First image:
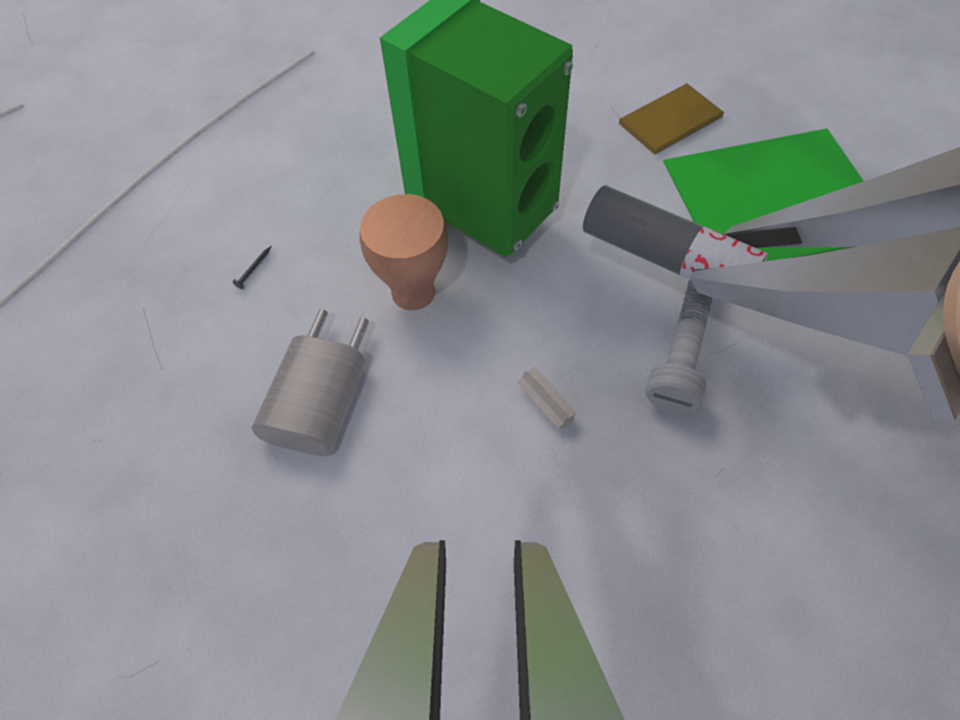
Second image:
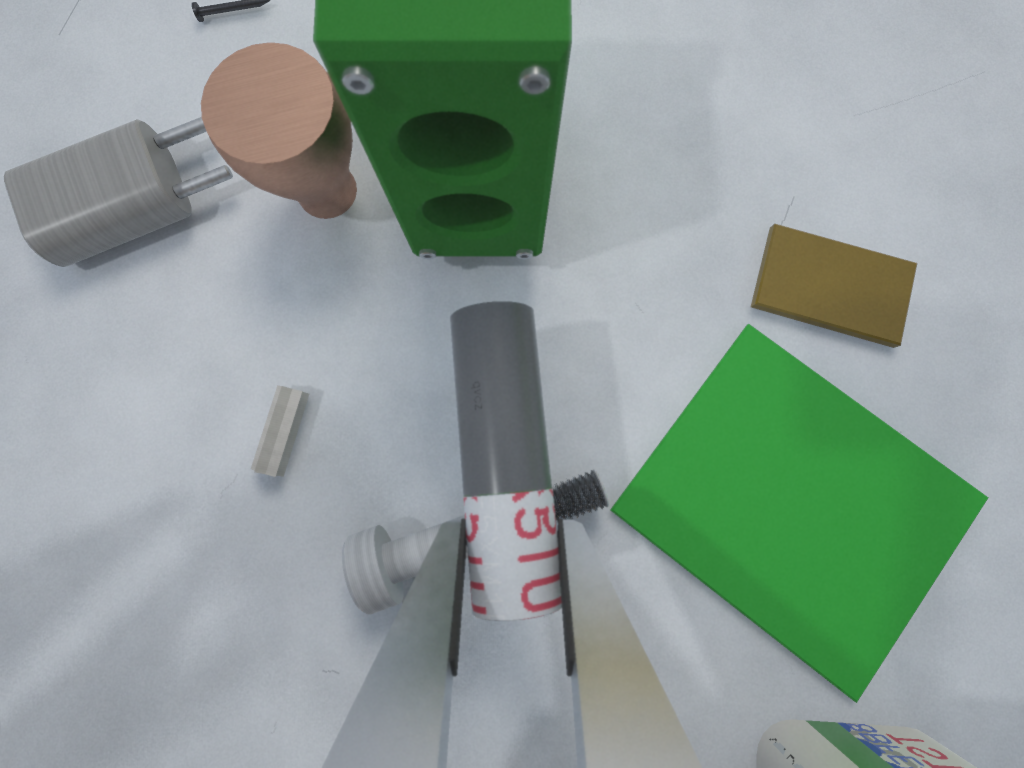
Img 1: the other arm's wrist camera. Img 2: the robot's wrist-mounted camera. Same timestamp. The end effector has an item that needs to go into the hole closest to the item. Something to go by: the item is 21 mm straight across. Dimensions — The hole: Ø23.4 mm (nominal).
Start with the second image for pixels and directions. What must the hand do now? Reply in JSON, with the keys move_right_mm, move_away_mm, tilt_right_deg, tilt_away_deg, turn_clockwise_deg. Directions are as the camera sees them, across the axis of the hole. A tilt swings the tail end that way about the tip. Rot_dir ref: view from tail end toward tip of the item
{"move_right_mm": -6.3, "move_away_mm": 0.4, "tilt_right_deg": -5, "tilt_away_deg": 2, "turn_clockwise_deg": 0}
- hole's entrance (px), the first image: (536, 190)
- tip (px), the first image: (594, 208)
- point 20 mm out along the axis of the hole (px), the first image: (575, 212)
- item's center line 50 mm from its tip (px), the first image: (706, 257)
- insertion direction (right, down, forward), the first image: [-0.78, -0.53, 0.34]
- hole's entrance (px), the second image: (467, 218)
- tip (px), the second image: (491, 314)
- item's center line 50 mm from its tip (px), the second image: (510, 519)
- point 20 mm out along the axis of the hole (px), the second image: (467, 294)
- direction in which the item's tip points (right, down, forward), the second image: [-0.09, -0.98, 0.17]
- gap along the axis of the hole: 25.2 mm
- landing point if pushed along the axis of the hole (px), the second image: (492, 218)
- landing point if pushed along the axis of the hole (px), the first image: (545, 181)
